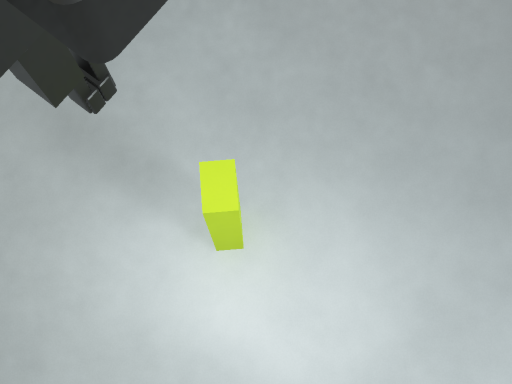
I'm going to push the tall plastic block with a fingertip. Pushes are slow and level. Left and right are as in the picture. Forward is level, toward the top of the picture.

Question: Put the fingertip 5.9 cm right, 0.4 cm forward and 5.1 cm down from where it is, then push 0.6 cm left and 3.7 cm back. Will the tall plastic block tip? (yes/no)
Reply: yes
